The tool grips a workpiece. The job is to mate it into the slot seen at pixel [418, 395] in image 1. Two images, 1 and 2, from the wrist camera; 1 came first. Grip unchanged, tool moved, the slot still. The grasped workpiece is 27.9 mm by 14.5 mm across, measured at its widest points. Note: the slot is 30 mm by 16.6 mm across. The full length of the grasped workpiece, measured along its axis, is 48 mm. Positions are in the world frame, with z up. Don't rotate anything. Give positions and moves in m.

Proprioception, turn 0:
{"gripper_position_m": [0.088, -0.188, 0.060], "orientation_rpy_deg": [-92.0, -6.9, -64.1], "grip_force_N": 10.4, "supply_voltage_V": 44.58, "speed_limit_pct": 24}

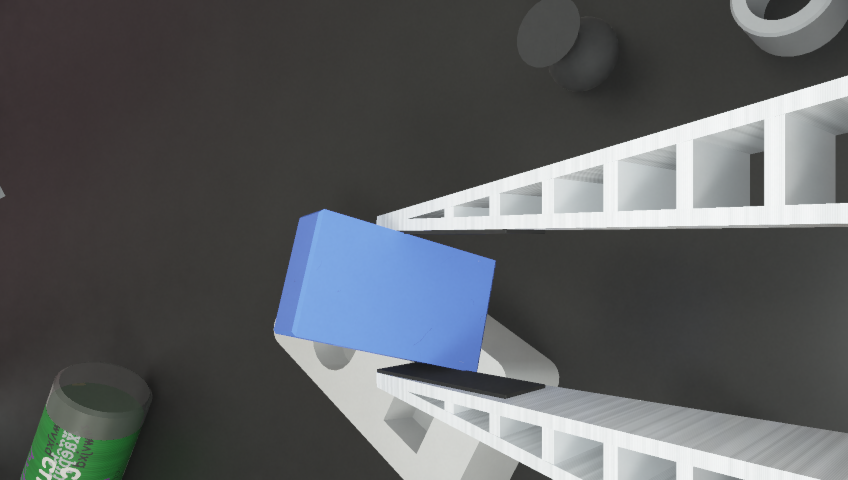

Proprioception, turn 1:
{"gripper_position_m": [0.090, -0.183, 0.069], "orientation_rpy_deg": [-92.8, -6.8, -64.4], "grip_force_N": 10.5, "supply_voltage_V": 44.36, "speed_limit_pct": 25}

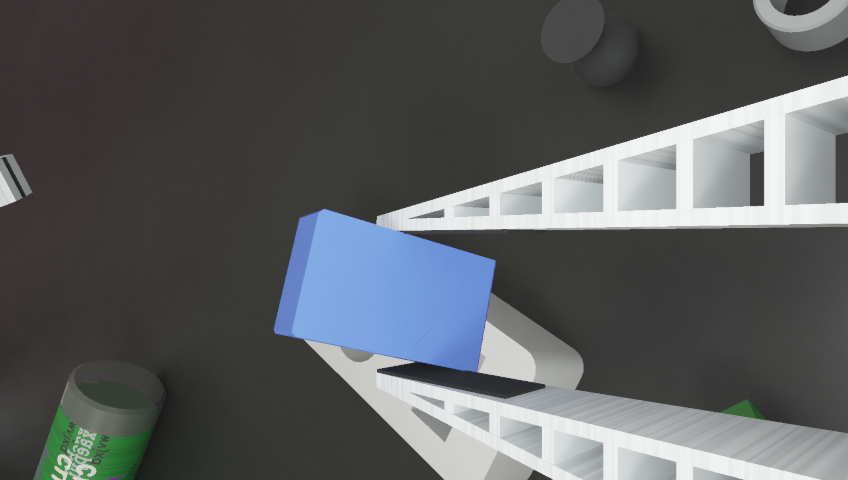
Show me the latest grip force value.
10.5 N
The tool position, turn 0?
[0.088, -0.188, 0.060]
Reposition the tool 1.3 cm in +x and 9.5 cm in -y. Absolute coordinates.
[0.103, -0.278, 0.069]
